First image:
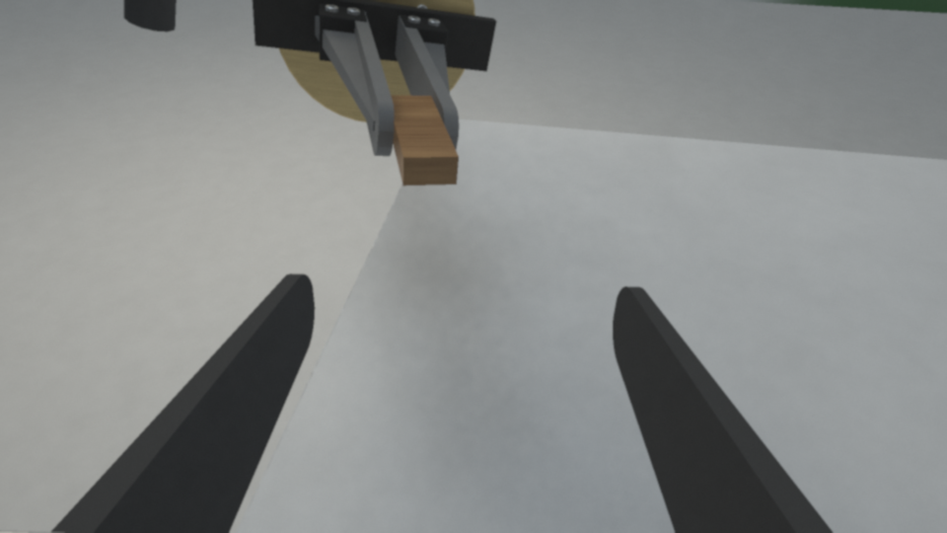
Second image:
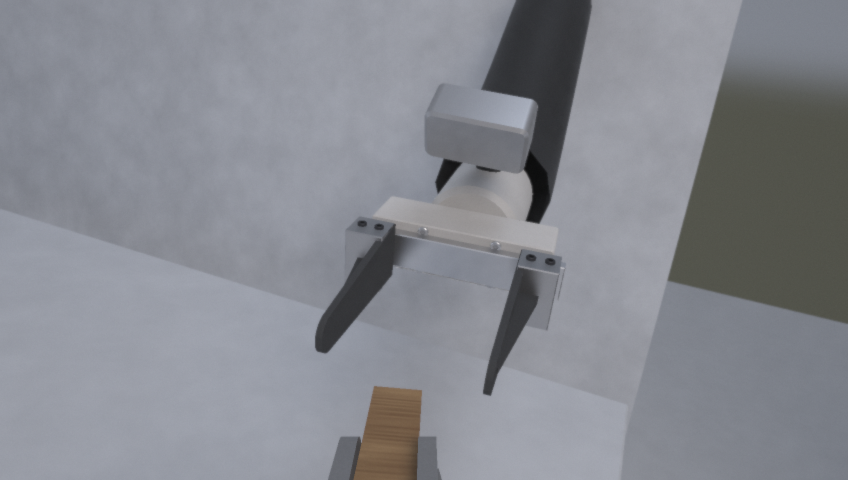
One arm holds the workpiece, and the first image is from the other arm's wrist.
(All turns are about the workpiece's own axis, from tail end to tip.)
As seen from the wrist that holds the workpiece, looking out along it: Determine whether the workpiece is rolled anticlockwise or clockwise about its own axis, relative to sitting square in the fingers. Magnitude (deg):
Clockwise, 5°
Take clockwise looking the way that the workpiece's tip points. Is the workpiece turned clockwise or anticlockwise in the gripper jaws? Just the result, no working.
Clockwise
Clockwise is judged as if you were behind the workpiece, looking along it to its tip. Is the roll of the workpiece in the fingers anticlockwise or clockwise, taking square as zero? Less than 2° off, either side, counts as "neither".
Clockwise
